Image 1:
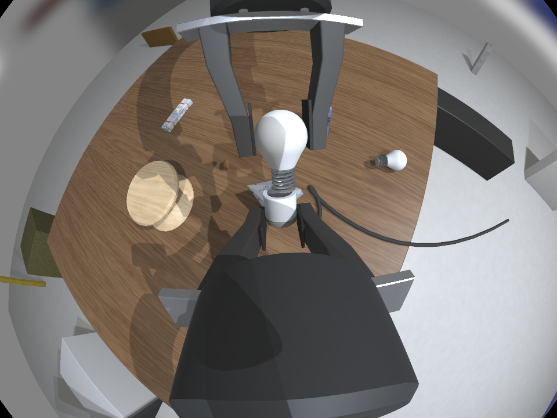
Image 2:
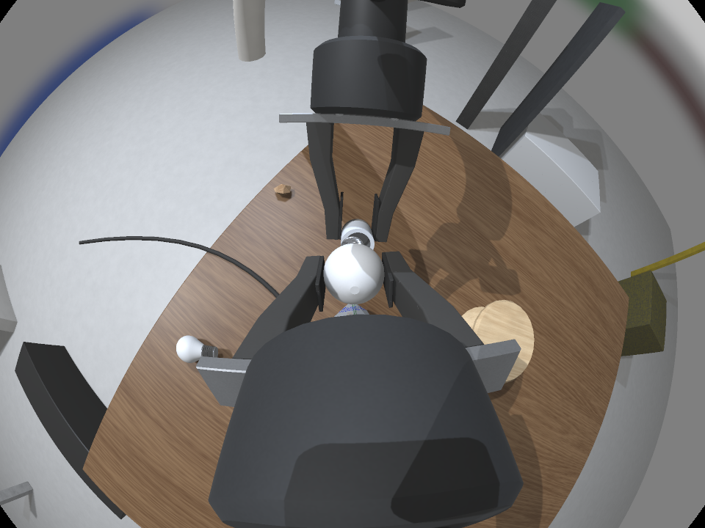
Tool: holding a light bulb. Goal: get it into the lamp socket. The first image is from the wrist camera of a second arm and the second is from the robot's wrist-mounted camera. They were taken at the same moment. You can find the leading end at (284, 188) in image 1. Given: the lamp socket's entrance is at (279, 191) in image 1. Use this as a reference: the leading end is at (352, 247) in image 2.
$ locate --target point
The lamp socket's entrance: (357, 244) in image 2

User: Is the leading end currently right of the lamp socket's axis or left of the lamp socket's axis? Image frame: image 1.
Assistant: Right

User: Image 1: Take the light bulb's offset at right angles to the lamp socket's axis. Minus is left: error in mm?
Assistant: 4 mm

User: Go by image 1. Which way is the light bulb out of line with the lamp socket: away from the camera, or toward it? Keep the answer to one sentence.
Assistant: It is out of line away from the camera.

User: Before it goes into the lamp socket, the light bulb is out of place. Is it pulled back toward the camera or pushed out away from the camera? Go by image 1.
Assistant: Pushed out
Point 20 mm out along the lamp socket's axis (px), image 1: (277, 164)
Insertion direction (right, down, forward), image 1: [0.07, 0.86, 0.50]
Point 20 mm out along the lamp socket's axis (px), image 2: (358, 256)
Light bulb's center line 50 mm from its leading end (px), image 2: (354, 285)
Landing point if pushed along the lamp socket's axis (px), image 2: (352, 246)
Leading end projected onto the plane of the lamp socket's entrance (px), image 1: (284, 190)
